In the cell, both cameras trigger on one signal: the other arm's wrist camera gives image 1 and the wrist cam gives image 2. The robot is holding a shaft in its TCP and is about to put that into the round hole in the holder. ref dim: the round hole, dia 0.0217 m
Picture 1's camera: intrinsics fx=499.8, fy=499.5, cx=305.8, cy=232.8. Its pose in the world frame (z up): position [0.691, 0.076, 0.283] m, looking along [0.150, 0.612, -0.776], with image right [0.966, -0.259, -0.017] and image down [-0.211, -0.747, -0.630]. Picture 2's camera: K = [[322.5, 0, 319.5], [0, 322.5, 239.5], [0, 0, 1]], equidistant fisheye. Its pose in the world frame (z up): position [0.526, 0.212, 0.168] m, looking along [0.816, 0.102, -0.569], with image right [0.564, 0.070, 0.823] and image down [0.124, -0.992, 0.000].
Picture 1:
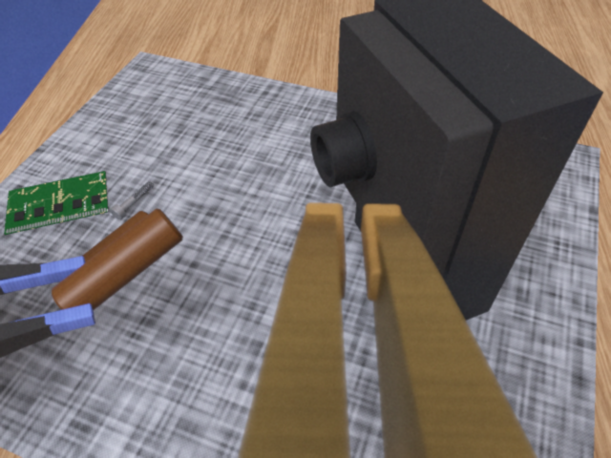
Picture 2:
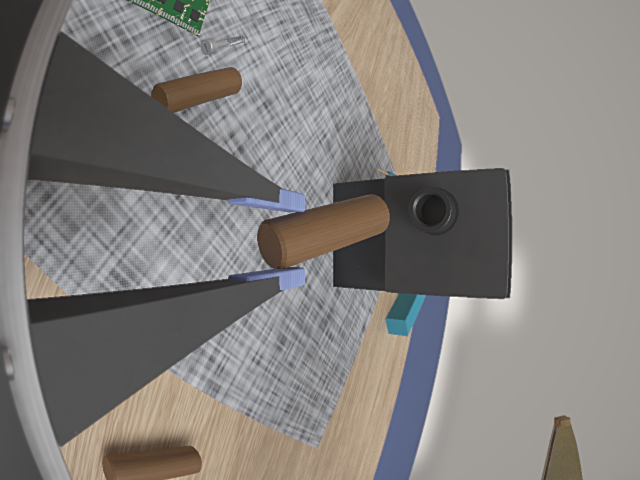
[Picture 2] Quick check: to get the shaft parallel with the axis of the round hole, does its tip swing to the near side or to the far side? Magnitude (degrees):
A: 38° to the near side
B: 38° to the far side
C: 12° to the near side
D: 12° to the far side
D
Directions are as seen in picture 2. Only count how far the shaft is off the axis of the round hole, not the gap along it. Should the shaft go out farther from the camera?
No
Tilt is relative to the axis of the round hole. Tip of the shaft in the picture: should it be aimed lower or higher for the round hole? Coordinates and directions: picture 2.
lower
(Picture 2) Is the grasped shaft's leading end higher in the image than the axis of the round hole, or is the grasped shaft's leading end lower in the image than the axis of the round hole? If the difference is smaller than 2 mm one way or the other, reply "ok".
Lower
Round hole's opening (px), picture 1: [321, 157]
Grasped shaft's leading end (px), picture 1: [171, 222]
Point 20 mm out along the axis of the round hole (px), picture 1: [285, 167]
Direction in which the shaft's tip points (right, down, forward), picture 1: [0.76, -0.63, 0.15]
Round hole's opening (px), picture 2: [429, 209]
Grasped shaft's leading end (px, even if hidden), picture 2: [375, 213]
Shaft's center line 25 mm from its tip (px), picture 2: [338, 224]
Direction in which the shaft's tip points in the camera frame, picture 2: [0.75, -0.25, 0.61]
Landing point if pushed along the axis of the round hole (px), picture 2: [422, 222]
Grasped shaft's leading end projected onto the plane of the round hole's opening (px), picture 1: [328, 175]
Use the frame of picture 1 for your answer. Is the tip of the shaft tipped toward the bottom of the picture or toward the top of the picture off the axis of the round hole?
Up
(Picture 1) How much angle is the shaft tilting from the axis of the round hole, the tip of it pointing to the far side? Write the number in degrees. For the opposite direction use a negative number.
-1
